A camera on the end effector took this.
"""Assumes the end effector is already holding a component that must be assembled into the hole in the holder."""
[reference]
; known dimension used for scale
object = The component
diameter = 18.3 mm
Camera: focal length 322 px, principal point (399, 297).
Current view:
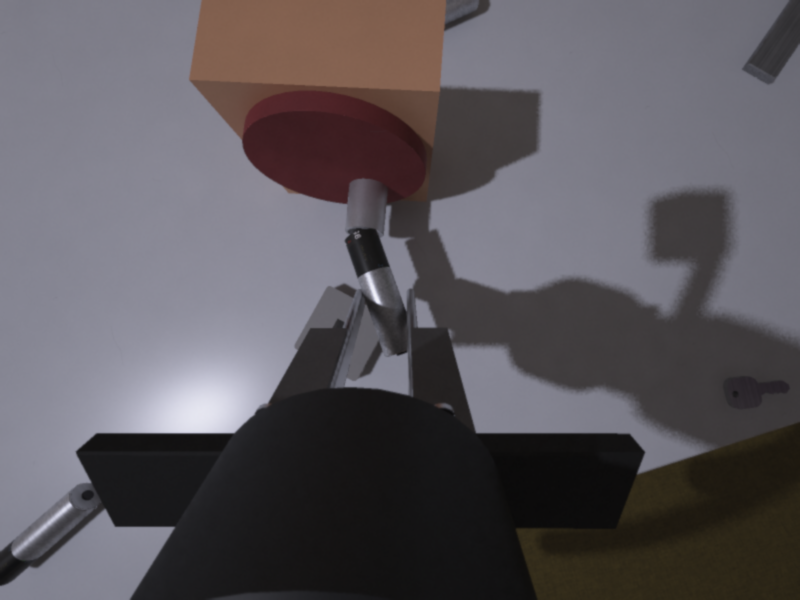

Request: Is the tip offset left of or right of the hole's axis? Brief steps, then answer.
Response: Tip at (360, 235), hole at (364, 233)
Gap along the axis ≈ 4.7 mm
Pushed straight in, it lands at (361, 227)
Its miss has a component of 3.5 px left
Scale that way ≈ 1.82 px/mm
Offset = 3.5 / 1.82 = 1.9 mm
So: Left
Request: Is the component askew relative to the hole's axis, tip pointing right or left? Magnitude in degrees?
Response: 24° left
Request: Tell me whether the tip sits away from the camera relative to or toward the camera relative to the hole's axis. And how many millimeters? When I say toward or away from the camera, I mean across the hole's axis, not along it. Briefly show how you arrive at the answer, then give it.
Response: Tip at (360, 235), hole at (364, 233)
Gap along the axis ≈ 4.7 mm
Pushed straight in, it lands at (361, 227)
Its miss has a component of 6.2 px toward the camera
Scale that way ≈ 0.54 px/mm
Offset = 6.2 / 0.54 = 11.5 mm
So: 11.5 mm toward
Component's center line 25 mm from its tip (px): (376, 279)
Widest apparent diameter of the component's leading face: 34 px
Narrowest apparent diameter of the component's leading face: 11 px
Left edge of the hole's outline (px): (347, 231)
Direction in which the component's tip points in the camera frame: [-0.34, -0.93, 0.11]
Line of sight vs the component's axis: 71°
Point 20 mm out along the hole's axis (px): (361, 267)
